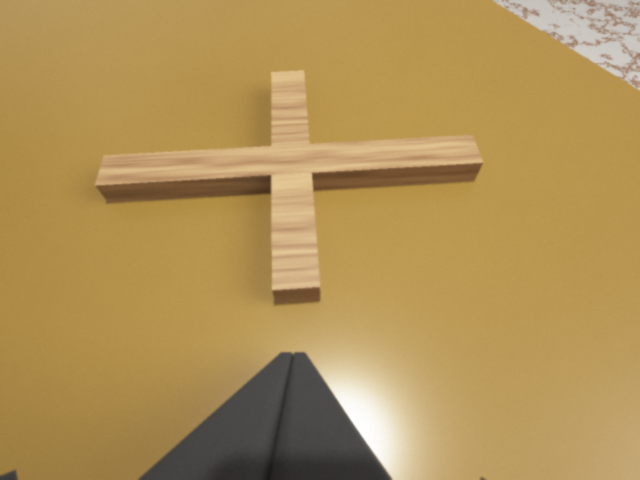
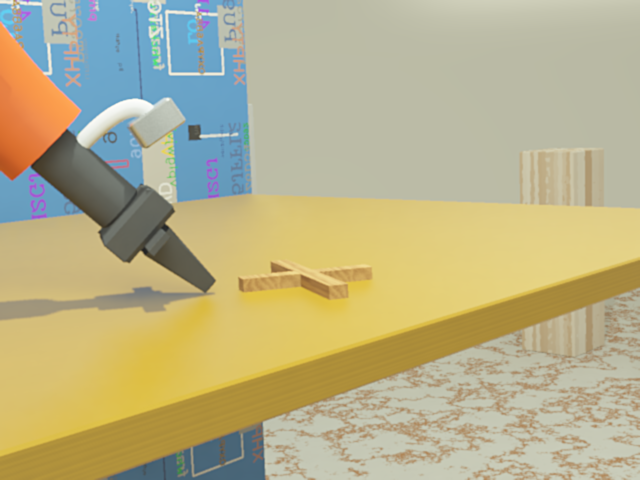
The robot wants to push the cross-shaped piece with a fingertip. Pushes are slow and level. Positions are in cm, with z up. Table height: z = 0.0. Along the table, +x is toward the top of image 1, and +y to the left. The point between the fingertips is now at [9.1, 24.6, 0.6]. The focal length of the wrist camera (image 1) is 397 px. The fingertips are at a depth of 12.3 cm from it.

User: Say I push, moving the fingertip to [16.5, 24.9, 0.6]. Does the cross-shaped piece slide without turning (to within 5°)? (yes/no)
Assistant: yes
